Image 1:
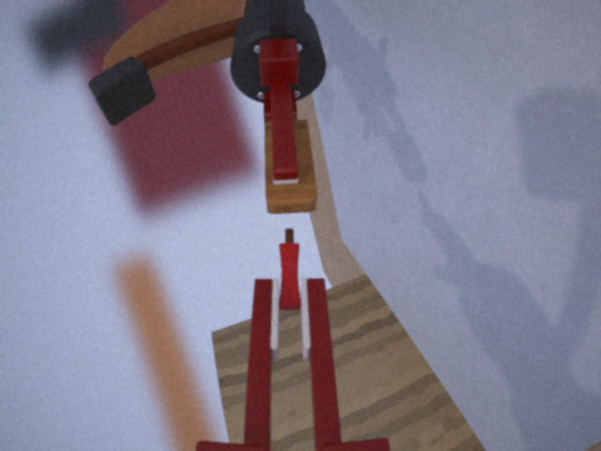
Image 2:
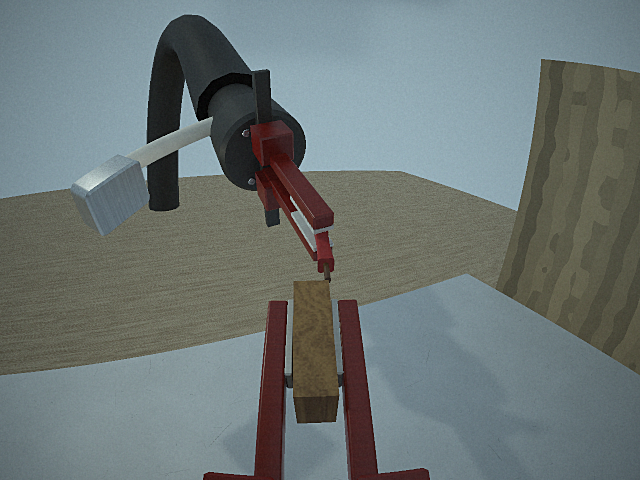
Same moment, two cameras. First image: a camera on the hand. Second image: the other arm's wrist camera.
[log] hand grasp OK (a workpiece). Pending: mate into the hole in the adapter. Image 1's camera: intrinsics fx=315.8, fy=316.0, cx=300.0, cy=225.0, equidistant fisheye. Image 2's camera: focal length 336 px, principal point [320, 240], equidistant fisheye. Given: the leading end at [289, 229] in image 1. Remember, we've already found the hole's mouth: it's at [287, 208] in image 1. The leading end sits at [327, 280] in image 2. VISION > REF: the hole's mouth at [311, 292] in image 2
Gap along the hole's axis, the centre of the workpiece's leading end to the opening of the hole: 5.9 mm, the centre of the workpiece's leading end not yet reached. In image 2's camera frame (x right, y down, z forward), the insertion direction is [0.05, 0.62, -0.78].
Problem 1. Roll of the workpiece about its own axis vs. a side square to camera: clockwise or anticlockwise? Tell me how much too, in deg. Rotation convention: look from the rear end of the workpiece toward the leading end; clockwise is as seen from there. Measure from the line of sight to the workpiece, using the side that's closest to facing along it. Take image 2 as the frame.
Unclear from this view: somewhere between 3 degrees clockwise and 32 degrees anticlockwise. I'd look again from closer, or from another side.

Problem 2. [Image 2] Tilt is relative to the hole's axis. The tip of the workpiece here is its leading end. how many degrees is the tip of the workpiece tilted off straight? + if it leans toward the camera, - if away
-3°

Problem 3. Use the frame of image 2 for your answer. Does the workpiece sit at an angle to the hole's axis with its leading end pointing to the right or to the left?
right
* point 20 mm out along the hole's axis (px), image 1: [291, 254]
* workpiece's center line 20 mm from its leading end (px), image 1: [289, 275]
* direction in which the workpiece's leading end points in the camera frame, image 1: [-0.03, -0.85, 0.53]
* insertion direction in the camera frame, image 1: [-0.08, -0.87, 0.49]
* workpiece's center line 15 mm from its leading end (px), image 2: [324, 253]
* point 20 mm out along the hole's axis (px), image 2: [310, 256]
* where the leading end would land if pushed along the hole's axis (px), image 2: [328, 291]
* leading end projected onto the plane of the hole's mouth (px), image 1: [288, 217]

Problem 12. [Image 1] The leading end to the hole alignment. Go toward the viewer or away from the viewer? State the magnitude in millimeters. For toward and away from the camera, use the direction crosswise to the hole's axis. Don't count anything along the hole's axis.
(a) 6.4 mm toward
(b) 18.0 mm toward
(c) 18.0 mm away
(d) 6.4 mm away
a

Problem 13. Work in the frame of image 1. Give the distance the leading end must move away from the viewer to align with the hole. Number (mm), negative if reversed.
-6.4
